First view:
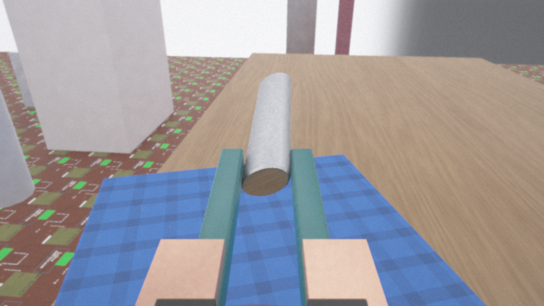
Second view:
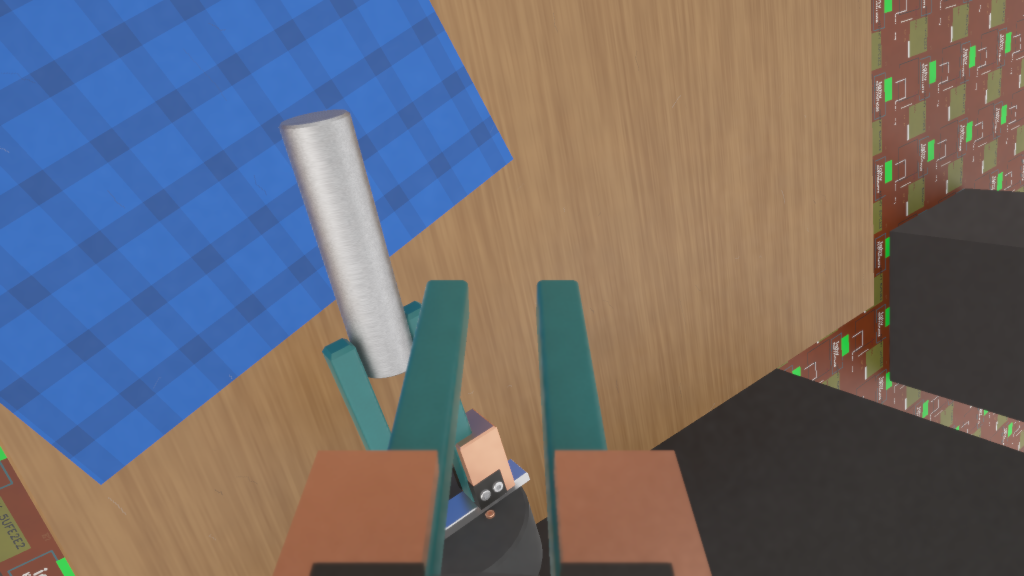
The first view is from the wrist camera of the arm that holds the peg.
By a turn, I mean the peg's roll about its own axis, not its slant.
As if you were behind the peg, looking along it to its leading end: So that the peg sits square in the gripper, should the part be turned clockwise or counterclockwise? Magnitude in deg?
30 deg clockwise

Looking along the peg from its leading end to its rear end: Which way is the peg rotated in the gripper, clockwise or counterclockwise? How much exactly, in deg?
30 deg clockwise

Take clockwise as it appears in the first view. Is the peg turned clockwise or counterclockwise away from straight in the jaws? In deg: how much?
30 deg counterclockwise

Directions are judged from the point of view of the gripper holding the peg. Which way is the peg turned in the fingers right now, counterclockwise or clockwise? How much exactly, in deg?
30 deg counterclockwise
